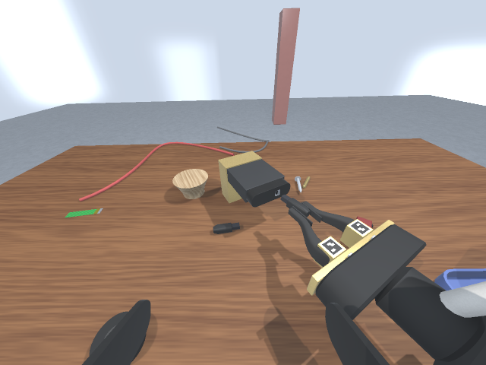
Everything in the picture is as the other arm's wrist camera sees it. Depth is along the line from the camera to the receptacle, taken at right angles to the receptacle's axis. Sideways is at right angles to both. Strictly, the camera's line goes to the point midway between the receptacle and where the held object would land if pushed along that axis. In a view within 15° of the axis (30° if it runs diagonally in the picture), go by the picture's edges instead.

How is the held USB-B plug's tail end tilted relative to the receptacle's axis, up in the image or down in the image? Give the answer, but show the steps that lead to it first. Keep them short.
Leading end at [282, 197]
30 mm back along its center line: [301, 209]
If it were straight, that would be at [298, 211]
The difference has a component of 2.9 px up in the image
At about 0.84 px/mm, that's 2.9 / 0.84 = 3.5 mm
Its tail end leans asin(3.5 / 30) = 7° that way, so its leading end points down in the image
Answer: Up

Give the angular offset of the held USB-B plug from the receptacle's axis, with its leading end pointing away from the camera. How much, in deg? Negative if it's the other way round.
-4

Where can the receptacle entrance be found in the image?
[277, 193]

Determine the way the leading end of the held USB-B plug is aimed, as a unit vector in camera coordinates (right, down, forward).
[-0.59, -0.45, 0.68]

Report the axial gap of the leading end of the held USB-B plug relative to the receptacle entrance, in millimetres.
11.8

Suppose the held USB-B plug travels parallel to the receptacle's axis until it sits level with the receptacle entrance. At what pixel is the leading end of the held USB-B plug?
[277, 192]
